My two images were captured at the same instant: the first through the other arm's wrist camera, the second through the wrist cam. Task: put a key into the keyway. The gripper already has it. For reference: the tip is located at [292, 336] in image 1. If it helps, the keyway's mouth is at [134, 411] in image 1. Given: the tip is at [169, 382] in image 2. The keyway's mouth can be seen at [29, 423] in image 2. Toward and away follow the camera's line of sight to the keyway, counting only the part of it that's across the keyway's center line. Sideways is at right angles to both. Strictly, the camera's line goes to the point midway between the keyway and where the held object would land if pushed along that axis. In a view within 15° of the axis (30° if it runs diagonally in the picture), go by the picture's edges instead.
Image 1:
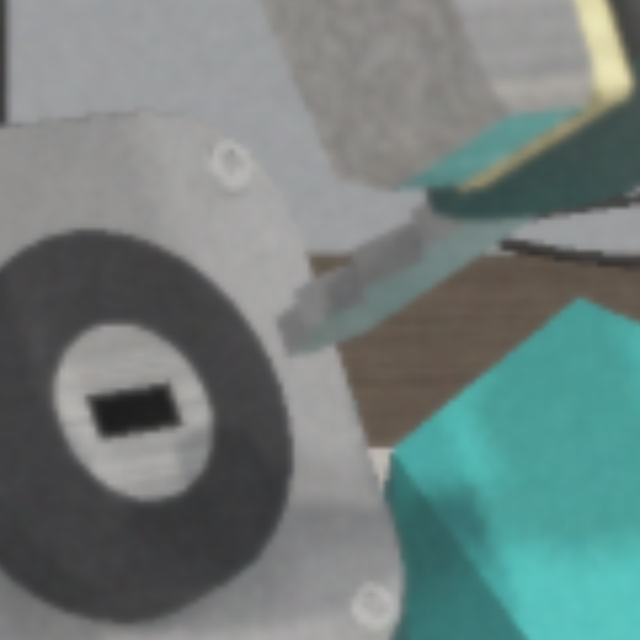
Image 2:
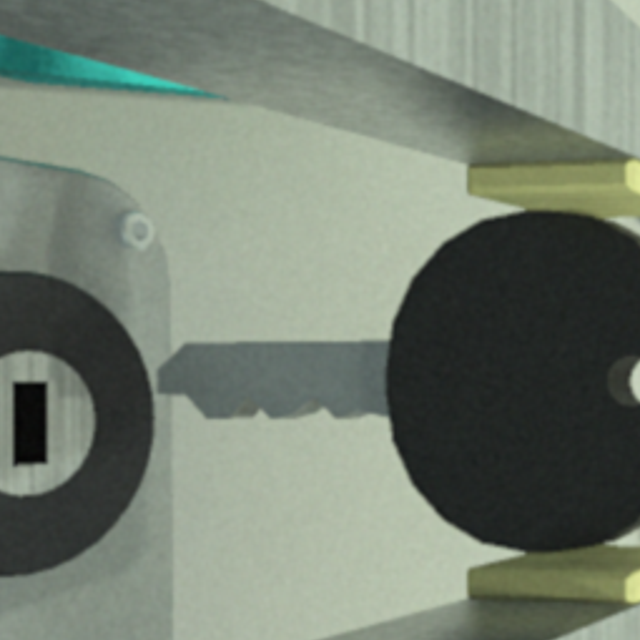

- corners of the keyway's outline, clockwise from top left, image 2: [11, 381], [46, 381], [47, 463], [12, 466]
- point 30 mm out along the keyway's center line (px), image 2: [324, 425]
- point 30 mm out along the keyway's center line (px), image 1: [388, 244]
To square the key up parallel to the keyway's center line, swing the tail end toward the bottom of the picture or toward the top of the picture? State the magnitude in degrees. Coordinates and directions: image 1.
1 deg down
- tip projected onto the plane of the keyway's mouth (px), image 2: [34, 382]
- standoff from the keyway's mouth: 14.2 mm
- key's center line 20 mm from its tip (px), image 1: [473, 212]
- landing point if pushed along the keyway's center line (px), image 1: [177, 410]
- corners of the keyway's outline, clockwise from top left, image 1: [84, 395], [169, 382], [183, 426], [98, 441]
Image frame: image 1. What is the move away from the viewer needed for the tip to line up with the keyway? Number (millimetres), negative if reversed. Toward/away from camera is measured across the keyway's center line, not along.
-3.3
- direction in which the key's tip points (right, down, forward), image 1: [-0.46, 0.25, 0.85]
